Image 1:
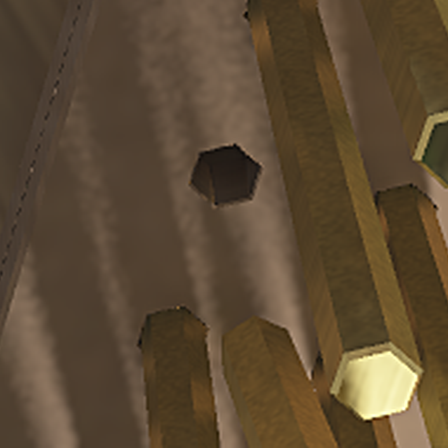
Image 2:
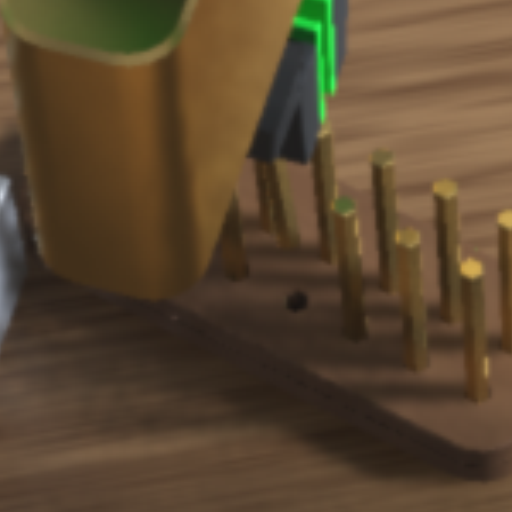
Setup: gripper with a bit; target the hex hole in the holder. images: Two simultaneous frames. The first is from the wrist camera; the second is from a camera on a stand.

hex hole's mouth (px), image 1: [225, 176]
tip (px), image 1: [254, 348]
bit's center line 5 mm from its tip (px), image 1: [275, 402]
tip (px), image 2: [289, 242]
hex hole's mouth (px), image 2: [295, 301]
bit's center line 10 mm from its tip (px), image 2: [281, 198]
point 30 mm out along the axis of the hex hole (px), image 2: [283, 189]
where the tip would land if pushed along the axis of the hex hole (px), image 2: [296, 301]
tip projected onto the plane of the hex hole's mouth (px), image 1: [225, 176]

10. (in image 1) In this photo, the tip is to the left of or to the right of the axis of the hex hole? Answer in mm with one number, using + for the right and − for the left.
0.0

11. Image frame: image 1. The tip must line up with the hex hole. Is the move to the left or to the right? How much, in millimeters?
0.0 mm

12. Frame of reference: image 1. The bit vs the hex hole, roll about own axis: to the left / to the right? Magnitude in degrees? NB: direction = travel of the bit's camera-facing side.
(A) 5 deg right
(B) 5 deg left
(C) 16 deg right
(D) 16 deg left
D

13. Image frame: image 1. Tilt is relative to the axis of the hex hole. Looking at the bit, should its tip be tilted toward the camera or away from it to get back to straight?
toward

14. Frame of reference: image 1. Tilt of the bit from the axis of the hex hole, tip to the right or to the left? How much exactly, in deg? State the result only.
7 deg left

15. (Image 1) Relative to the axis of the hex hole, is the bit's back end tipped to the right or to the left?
right

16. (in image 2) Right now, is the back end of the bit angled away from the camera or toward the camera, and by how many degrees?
Away from the camera, 8 degrees

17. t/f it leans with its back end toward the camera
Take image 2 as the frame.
false

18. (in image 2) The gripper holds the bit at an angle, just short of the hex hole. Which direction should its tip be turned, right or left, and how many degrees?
Left, 3 degrees

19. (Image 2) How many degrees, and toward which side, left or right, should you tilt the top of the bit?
3 degrees, right
